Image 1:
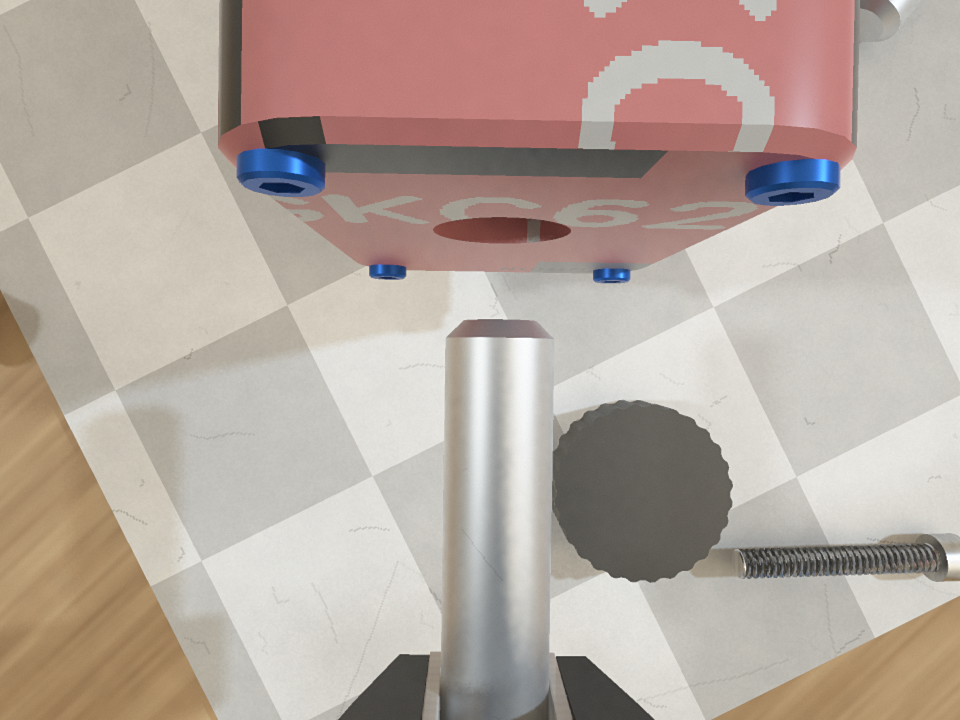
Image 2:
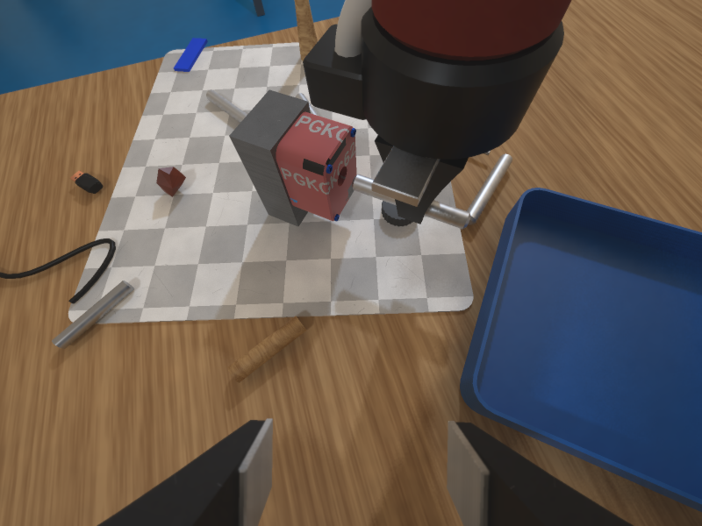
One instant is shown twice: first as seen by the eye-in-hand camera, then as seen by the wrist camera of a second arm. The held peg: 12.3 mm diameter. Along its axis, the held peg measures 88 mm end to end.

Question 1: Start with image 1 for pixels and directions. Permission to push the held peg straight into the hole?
Yes. It's lined up and straight, so push it straight in.
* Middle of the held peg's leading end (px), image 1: (500, 320)
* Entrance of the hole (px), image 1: (501, 231)
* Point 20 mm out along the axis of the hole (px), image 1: (498, 411)
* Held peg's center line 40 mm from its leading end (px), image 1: (494, 671)
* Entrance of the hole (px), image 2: (342, 176)
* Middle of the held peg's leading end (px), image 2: (354, 181)
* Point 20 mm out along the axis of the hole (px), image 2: (366, 184)
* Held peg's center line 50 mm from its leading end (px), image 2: (416, 203)
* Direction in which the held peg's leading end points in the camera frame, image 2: [-0.90, -0.38, 0.21]
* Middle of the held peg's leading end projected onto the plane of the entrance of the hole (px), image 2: (342, 177)
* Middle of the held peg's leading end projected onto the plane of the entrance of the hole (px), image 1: (501, 233)
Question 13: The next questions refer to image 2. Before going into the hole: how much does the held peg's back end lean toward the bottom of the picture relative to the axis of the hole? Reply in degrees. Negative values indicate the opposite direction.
0
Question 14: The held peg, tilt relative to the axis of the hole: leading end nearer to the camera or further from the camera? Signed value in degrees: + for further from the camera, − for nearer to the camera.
0
